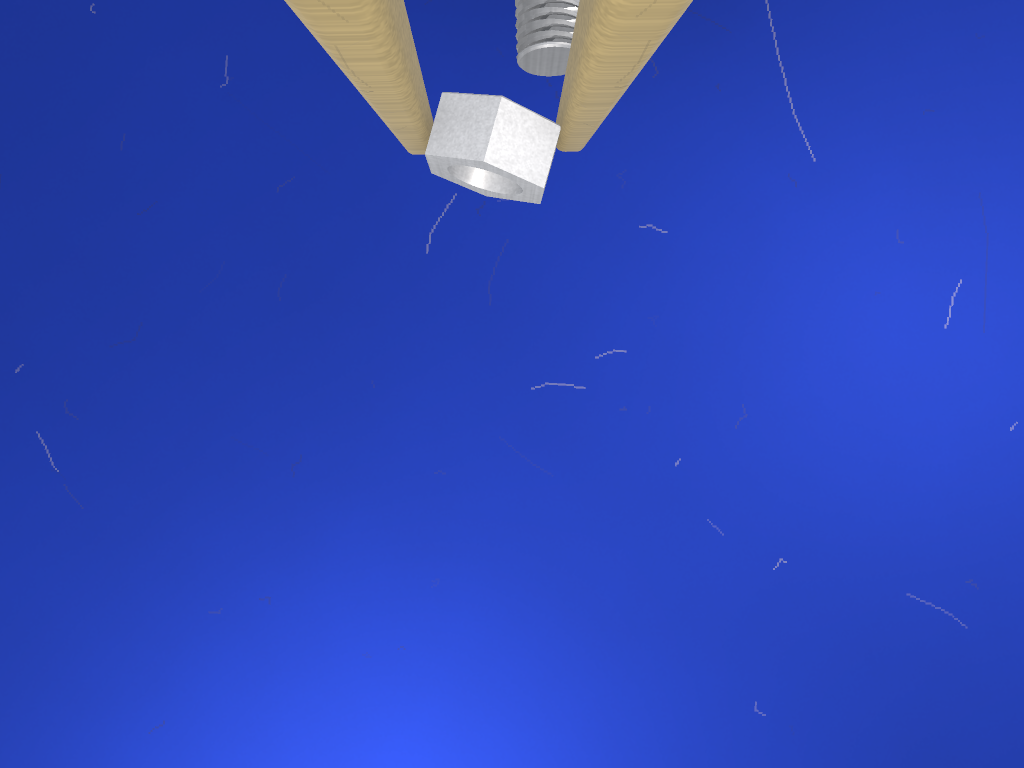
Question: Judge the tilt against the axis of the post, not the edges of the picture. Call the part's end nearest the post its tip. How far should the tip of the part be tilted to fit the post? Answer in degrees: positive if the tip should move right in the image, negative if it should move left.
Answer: -17°
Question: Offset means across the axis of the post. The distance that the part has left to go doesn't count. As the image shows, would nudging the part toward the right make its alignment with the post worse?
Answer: No
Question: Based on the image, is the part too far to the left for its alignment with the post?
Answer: Yes
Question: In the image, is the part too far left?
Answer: Yes
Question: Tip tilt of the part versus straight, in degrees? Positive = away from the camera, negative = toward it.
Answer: -2°
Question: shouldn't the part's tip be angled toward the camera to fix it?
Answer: no
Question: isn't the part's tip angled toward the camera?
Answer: yes
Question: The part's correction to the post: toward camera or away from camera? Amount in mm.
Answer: Away from camera, 2.4 mm.
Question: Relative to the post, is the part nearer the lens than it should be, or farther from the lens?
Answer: Nearer
